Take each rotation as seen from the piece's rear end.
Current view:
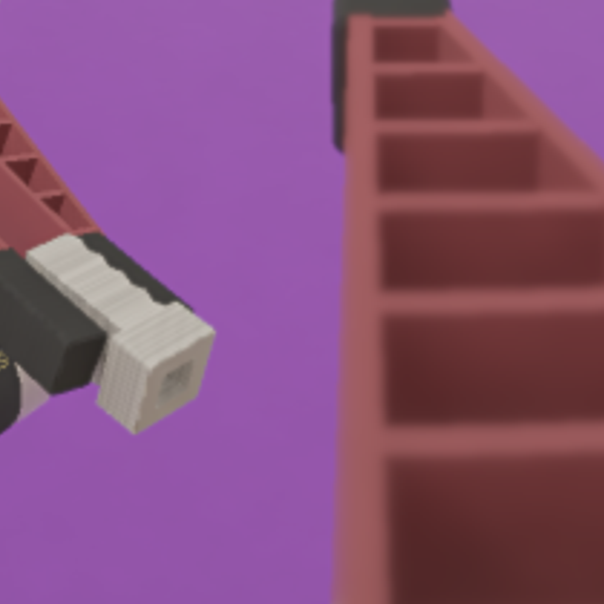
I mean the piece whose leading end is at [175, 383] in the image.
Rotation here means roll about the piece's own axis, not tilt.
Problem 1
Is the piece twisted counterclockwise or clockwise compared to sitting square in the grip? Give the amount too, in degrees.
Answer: Clockwise, 12°

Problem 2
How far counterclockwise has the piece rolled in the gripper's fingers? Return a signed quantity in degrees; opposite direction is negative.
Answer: -12

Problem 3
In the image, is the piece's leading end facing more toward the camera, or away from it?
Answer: Toward
